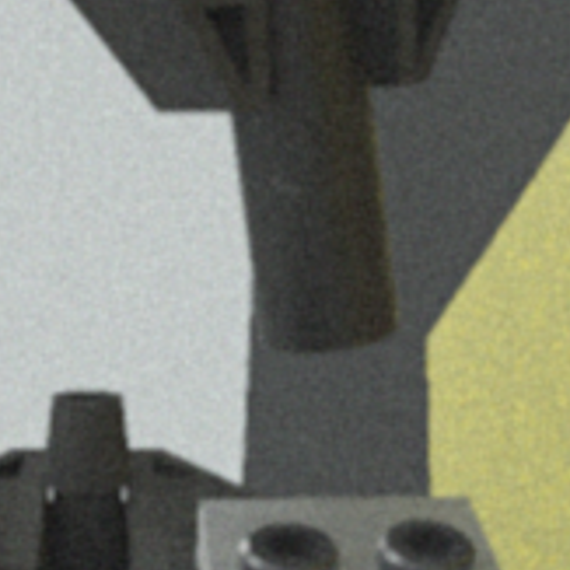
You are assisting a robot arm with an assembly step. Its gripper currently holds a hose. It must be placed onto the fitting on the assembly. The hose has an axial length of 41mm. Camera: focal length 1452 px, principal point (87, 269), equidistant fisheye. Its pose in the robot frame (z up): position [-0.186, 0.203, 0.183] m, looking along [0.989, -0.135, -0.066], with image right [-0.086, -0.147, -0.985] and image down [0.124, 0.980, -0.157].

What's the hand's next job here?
Tilt the hose's rear end 8° right and 3° to the far side, pivoting on its leading end. Shift the hose 19.9 mm left and 22.9 mm to the near side. Then push it straight on.

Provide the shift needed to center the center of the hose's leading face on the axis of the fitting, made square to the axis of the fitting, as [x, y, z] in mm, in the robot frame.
[-18.4, 8.4, 22.6]

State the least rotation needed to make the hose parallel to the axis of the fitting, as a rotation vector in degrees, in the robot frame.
[8, -2, 2]

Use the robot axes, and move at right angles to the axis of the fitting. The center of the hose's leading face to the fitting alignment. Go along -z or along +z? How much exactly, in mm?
22.6 mm +z
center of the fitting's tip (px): (87, 396)
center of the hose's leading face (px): (329, 337)
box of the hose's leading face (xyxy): [260, 320, 399, 355]
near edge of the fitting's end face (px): (83, 403)
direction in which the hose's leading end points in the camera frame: [0.15, 0.98, 0.15]
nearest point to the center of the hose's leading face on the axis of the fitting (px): (87, 382)
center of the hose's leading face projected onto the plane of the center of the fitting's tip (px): (329, 348)
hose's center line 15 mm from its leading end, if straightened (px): (332, 170)
